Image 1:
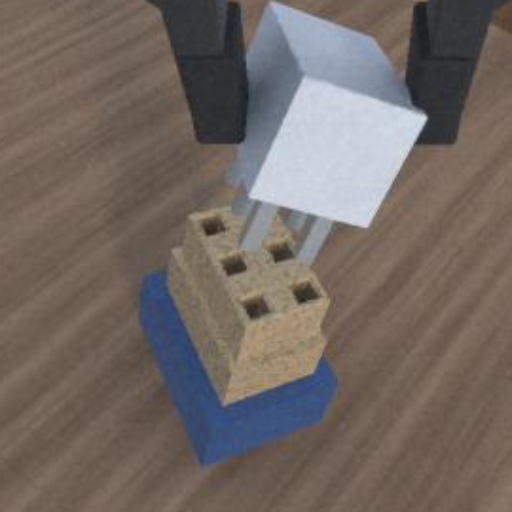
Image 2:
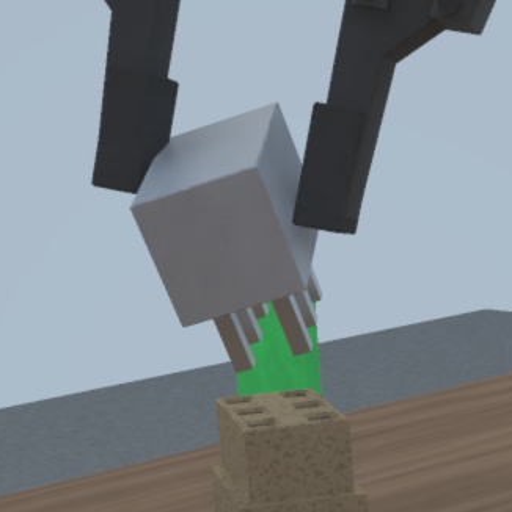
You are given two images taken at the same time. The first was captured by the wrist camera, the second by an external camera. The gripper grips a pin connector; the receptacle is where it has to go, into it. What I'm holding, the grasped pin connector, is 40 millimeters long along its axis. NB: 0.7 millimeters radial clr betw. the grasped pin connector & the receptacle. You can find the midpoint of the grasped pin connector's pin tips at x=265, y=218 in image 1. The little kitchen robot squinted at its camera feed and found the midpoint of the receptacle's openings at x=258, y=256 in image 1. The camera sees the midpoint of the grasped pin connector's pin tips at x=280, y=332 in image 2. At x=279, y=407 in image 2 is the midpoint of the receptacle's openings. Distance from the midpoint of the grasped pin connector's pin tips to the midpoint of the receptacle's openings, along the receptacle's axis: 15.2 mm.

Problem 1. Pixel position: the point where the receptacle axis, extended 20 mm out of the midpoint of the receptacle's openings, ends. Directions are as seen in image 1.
x=273, y=198
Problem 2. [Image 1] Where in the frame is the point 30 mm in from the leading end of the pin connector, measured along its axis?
x=322, y=98
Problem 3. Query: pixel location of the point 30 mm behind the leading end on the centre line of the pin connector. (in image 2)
x=225, y=198
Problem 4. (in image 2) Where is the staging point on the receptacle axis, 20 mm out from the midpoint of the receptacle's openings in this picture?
x=272, y=310
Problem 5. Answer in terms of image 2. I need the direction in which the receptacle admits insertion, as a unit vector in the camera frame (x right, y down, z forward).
[0.07, 0.97, 0.25]
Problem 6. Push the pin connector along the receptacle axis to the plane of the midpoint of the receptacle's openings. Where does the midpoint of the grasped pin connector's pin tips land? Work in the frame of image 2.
x=286, y=405
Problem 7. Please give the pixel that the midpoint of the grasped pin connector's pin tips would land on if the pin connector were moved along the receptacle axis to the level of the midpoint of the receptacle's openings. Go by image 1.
x=253, y=261
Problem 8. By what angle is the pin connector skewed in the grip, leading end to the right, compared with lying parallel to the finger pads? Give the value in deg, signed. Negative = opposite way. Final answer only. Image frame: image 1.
-24
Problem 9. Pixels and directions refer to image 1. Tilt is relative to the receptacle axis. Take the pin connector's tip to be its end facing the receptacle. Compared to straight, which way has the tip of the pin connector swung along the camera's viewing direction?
Toward the camera
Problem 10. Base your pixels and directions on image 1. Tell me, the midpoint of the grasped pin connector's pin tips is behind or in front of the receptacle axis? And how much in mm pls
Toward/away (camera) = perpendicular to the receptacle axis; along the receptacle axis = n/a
in front, 2 mm
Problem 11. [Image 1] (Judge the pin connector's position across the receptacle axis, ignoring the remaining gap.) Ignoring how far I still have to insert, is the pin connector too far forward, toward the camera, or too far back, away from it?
It's too far forward.
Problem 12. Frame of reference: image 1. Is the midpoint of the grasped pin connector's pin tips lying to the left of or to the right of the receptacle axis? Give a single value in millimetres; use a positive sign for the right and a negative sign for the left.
-1
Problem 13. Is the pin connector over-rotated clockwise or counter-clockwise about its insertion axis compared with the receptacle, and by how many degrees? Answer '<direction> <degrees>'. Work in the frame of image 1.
clockwise 21
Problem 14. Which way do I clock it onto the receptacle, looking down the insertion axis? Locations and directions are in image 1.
Counterclockwise
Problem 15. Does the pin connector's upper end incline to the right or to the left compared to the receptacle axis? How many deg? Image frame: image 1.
right, 9 degrees
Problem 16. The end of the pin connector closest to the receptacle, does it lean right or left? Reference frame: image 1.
It leans left.
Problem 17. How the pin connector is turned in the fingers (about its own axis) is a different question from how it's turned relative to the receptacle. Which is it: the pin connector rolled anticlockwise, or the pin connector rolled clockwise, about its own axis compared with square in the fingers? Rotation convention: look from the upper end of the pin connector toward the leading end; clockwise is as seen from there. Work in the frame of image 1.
anticlockwise
